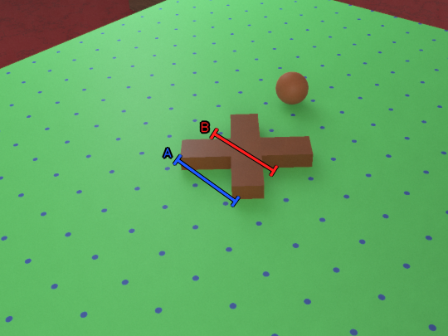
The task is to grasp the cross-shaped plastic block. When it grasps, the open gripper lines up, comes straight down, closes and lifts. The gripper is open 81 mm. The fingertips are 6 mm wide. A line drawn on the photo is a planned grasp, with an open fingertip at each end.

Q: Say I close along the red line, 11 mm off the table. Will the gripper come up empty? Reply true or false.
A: false
